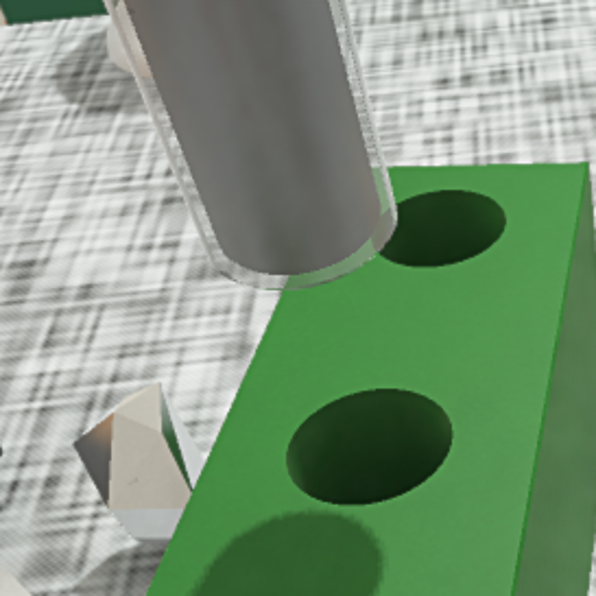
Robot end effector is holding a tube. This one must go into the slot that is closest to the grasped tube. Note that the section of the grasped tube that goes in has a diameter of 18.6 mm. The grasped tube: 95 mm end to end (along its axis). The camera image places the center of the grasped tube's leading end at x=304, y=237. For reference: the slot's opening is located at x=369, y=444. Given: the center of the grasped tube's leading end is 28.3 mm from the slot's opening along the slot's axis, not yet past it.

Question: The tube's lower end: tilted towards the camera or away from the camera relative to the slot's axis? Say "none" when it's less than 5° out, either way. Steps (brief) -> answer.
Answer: If it were straight, the tube would be seen about 59° from end-on
It's seen about 57° from end-on
Its top leans 59 - 57 = 2° towards the camera, so its lower end points away from the camera
=> none

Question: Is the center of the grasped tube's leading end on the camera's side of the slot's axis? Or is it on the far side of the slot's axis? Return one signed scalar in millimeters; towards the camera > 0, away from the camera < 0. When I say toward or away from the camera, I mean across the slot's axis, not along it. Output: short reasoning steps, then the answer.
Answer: Lower end at x=304, y=237, slot at x=369, y=444
Gap along the axis ≈ 28.3 mm
Pushed straight in, it lands at x=369, y=445
Its miss has a component of 0.8 px towards the camera
Scale that way ≈ 5.76 px/mm
Offset = 0.8 / 5.76 = 0.1 mm
=> 0.1

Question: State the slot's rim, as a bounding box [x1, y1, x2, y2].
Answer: [286, 389, 452, 505]

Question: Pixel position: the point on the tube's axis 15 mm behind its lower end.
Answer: x=259, y=94

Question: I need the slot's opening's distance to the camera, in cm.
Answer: 13.5 cm

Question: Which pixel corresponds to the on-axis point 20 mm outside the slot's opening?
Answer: x=326, y=304
